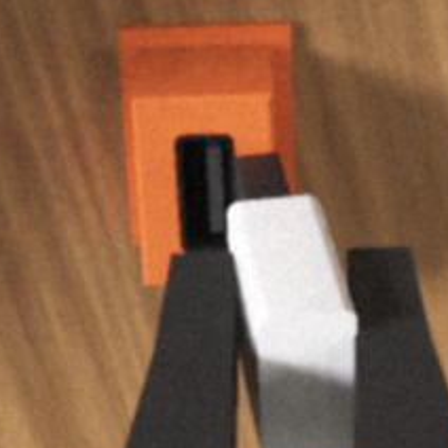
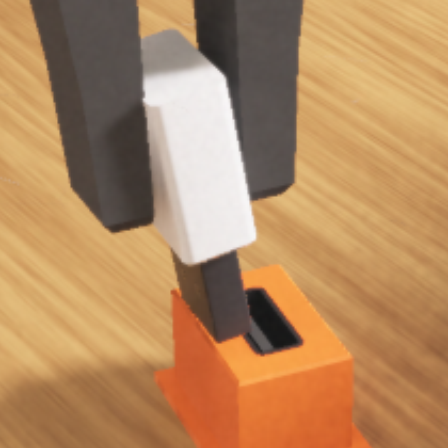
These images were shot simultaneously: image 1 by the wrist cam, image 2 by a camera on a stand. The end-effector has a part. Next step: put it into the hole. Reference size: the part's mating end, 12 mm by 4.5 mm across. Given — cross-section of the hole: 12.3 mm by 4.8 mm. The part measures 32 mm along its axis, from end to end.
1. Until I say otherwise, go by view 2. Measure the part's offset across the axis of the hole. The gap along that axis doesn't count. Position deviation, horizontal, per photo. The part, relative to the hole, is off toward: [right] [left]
Left

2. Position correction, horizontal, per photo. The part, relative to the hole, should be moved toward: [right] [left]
Right

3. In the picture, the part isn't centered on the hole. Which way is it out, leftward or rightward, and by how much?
Leftward, 4.9 mm

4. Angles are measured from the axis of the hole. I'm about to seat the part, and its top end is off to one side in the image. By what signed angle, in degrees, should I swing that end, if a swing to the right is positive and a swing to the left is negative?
8.7°

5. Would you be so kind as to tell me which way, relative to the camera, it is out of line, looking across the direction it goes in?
Toward the camera

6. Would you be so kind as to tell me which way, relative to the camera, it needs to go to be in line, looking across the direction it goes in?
Away from the camera
